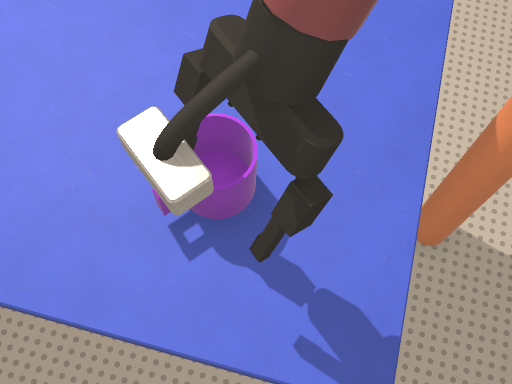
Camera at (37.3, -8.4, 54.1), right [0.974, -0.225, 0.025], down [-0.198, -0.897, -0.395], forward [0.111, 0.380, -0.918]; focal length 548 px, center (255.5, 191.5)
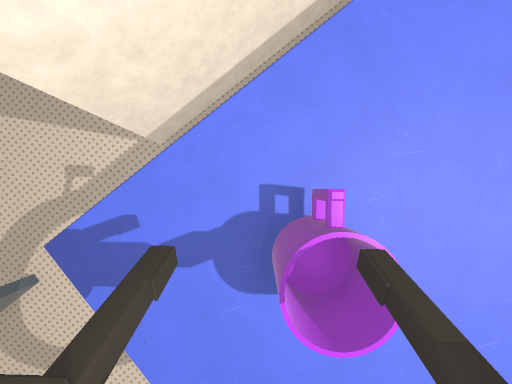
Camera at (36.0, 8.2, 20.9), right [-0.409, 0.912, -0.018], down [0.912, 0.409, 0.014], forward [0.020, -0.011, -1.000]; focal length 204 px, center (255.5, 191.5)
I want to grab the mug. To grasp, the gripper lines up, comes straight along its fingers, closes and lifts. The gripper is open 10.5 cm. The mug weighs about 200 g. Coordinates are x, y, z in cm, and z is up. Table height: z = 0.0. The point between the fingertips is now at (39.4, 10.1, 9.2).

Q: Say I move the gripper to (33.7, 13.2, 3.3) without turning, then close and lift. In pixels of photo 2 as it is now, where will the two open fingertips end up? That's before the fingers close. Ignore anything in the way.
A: (262, 187) and (385, 189)

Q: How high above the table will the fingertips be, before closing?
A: 3.3 cm

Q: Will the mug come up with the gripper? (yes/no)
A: yes

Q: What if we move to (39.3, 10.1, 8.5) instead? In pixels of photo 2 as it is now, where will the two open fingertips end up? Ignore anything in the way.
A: (181, 250) and (353, 253)
